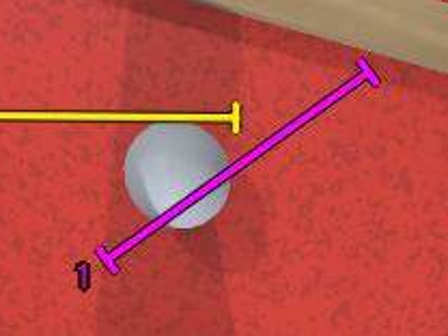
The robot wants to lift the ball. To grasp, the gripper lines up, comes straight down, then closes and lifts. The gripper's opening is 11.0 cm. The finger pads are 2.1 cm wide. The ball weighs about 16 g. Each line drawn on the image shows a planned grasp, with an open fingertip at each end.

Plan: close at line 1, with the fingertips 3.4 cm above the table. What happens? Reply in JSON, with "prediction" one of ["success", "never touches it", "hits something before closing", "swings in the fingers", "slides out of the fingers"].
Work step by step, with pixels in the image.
Open fingertips: (107, 259) and (368, 72)
Way in: clear.
The fingers overlap it by 0.3 cm from their tips.
They meet a corner or a slope.
That's too steep for friction to hold.
Answer: {"prediction": "slides out of the fingers"}
